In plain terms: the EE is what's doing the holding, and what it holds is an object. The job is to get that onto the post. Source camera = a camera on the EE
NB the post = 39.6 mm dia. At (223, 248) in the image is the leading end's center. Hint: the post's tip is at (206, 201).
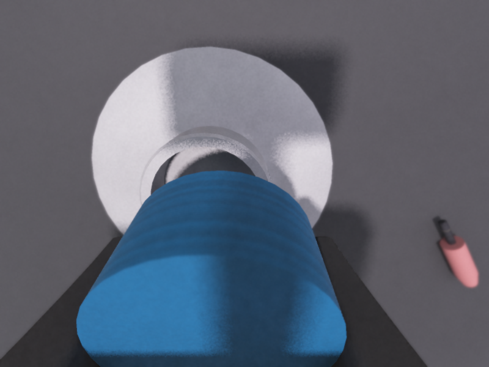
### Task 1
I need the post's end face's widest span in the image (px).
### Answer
131

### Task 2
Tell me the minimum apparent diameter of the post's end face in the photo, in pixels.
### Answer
117

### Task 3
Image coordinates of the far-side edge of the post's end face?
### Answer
(196, 254)

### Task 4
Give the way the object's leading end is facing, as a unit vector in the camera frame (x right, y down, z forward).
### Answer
[0.00, -0.51, 0.86]

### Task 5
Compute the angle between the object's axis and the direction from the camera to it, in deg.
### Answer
45

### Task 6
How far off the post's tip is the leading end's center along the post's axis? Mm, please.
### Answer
11.6 mm

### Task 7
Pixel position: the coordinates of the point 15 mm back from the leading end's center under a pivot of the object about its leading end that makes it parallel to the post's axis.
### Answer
(218, 292)

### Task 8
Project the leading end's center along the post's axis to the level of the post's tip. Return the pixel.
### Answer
(226, 226)

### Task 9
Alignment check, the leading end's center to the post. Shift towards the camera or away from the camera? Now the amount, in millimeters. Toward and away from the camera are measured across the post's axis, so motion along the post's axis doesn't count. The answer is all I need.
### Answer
6.8 mm towards

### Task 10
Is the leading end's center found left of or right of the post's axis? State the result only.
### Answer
right

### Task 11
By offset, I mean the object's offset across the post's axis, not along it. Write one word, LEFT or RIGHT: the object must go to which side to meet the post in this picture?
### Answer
LEFT

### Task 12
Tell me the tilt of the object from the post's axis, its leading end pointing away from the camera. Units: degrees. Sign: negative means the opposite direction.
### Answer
-10

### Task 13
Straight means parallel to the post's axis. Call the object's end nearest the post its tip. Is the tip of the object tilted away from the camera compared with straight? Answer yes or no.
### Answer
no
